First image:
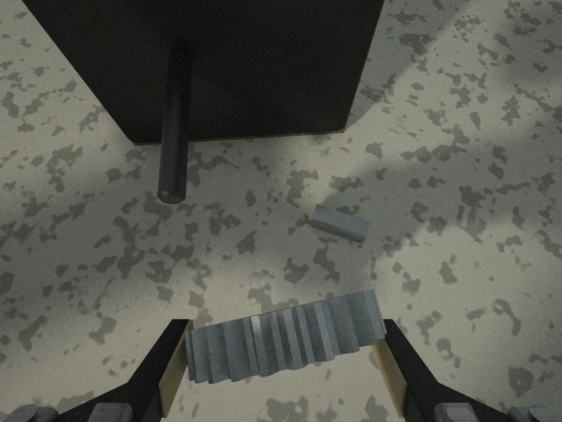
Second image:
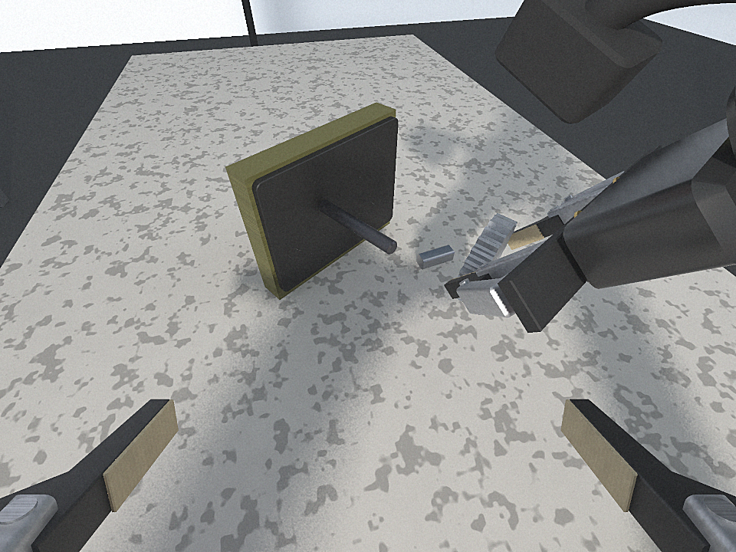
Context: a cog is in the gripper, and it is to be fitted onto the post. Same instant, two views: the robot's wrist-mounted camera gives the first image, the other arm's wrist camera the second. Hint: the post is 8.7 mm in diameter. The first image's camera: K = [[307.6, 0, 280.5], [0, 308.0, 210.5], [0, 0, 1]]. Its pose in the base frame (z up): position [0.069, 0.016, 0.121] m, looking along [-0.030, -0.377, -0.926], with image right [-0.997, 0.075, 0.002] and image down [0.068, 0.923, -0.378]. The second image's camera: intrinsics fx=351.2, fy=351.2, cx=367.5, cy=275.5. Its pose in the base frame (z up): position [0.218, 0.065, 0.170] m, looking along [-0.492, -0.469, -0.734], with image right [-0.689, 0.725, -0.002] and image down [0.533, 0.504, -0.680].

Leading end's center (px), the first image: (280, 309)
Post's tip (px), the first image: (171, 199)
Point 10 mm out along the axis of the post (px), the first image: (169, 229)
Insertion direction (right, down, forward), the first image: [-0.07, -0.92, 0.38]
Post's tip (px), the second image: (393, 248)
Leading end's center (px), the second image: (474, 255)
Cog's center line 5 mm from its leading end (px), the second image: (482, 259)
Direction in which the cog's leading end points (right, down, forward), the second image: [-0.81, -0.48, 0.34]
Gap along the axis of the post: 35.1 mm
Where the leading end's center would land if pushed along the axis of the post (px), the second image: (426, 229)
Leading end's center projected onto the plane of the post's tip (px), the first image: (273, 199)
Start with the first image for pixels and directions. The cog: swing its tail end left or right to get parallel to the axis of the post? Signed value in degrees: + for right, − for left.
-8
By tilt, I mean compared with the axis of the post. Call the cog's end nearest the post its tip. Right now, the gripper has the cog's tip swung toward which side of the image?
Left
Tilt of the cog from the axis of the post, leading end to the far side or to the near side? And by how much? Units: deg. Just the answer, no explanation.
Near side, 3°
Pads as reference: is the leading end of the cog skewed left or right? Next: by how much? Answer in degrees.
Left, 12°
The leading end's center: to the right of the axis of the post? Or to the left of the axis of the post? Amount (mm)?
Right, 32.3 mm
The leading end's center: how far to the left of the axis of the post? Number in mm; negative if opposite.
-32.3
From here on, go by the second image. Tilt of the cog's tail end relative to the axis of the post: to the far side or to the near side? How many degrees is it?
Far side, 9°
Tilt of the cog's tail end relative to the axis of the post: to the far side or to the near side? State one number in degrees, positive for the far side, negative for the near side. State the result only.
+9
